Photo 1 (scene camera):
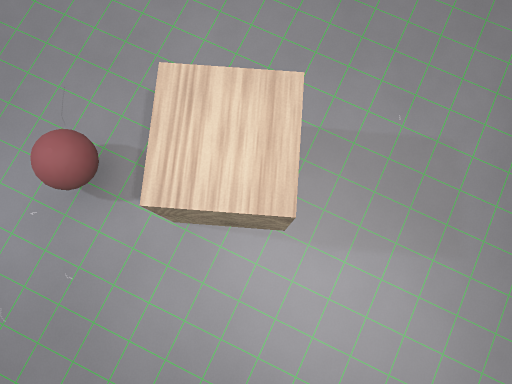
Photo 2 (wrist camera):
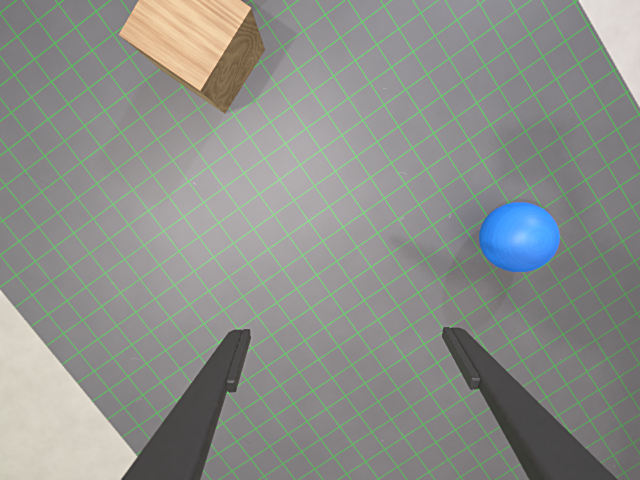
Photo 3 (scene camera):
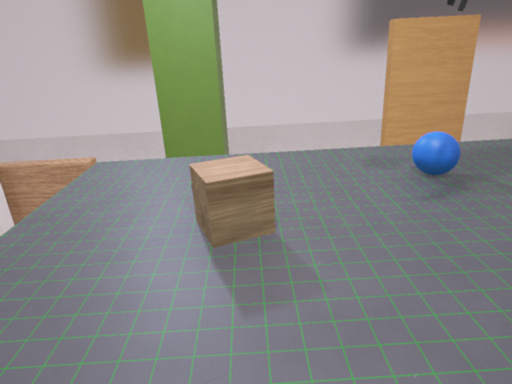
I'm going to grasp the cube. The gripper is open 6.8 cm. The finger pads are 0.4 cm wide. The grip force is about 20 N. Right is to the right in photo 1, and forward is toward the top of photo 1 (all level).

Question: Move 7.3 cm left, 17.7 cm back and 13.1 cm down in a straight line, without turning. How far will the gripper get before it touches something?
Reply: About 22.5 cm
